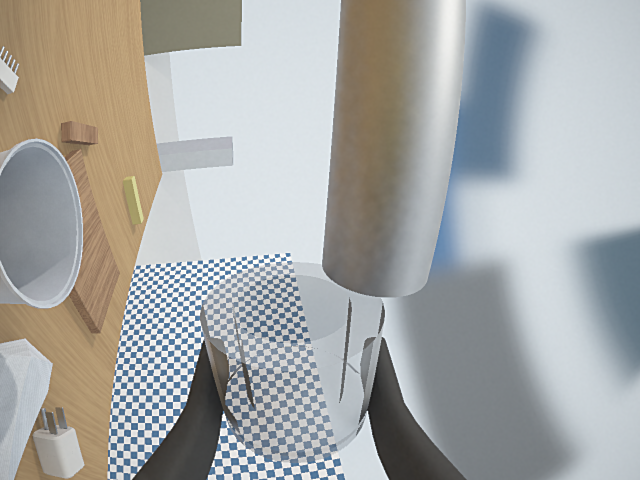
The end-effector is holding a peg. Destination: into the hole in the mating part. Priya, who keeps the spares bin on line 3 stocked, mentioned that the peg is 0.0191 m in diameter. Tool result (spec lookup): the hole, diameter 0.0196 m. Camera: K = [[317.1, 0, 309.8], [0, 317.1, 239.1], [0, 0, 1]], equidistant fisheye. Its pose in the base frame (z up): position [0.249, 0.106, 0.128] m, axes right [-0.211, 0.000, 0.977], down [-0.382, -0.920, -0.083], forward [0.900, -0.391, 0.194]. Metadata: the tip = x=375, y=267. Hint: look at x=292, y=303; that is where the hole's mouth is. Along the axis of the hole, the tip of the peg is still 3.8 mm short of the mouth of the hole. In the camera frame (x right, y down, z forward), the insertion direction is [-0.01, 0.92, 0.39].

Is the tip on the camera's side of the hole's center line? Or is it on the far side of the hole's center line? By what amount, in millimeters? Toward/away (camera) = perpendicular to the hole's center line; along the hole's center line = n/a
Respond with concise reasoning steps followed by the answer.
Tip at x=375, y=267, hole at x=292, y=303
Gap along the axis ≈ 3.8 mm
Pushed straight in, it lands at x=373, y=285
Its miss has a component of 22.2 px away from the camera
Scale that way ≈ 3.12 px/mm
Offset = 22.2 / 3.12 = 7.1 mm
Answer: Far side, 7.1 mm

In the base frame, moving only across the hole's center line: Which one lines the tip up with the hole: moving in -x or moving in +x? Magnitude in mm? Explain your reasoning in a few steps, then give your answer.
Move right ≈ -13.9 mm, along [-0.30, -0.01, 0.95]
Move away from the camera ≈ -7.1 mm, along [0.95, 0.00, 0.30]
x: -13.9 × -0.3 + -7.1 × 0.95 = -2.6 mm
Answer: -x, 2.6 mm

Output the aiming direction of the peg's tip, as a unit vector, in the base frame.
[0.03, -1.00, -0.05]

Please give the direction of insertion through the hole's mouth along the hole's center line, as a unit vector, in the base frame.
[0.00, -1.00, -0.01]

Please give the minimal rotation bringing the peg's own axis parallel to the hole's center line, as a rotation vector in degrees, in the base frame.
[-3, 0, -2]
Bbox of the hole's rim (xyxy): [233, 274, 351, 343]
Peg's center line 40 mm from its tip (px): x=402, y=29
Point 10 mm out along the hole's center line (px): x=290, y=248
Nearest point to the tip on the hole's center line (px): x=291, y=284
